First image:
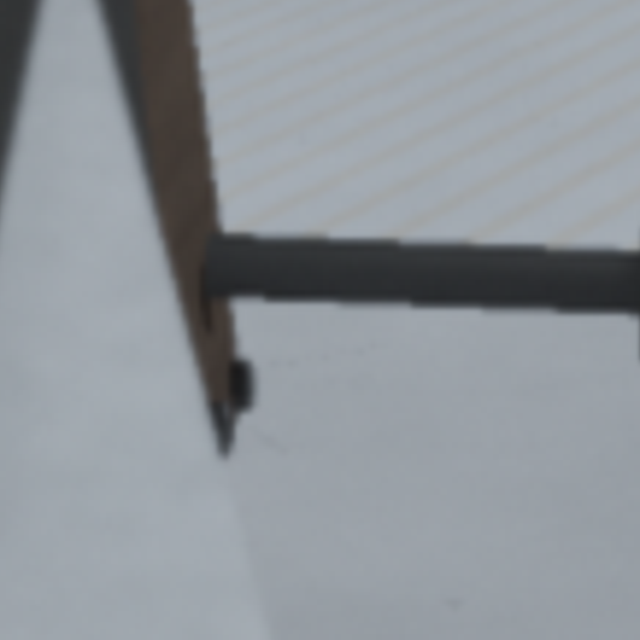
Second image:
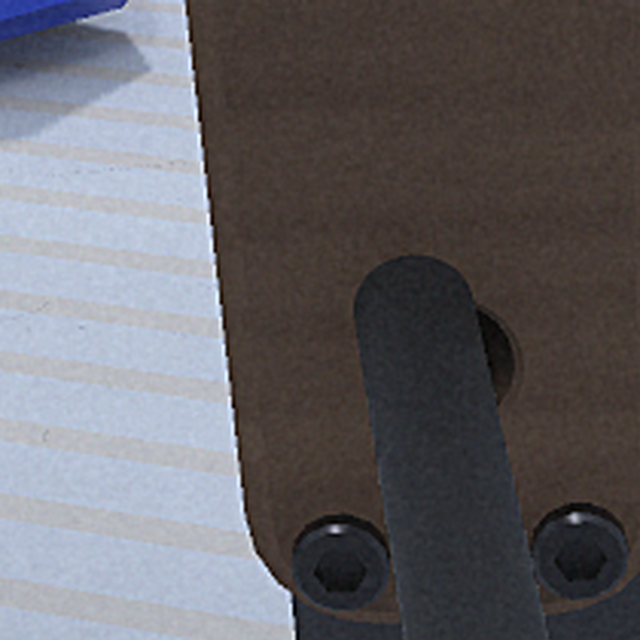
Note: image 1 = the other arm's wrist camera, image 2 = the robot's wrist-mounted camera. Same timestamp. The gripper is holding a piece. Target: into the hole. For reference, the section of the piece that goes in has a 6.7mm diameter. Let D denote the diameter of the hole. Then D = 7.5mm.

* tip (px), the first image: (207,265)
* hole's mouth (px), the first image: (208,298)
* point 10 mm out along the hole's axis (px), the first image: (306,291)
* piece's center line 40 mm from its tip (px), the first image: (609,281)
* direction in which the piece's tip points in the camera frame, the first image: [-1.00, -0.04, 0.00]
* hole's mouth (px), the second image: (448,368)
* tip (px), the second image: (413,308)
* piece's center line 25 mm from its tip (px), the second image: (463,571)
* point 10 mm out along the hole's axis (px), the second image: (449,444)
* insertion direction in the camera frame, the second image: [-0.09, -0.55, 0.83]
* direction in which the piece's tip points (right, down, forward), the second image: [-0.18, -0.65, 0.73]
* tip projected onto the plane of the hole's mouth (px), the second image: (413,303)
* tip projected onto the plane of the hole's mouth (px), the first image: (200,266)
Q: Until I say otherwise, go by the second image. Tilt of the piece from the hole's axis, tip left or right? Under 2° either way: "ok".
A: left
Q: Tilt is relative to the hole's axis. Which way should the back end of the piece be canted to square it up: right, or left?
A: It should be canted left.
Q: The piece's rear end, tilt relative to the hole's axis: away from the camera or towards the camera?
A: away
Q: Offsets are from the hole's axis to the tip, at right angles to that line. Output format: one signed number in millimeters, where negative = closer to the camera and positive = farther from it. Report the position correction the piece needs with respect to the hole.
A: 3.9
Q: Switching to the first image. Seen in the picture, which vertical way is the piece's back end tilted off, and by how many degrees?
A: Down, 6.5°
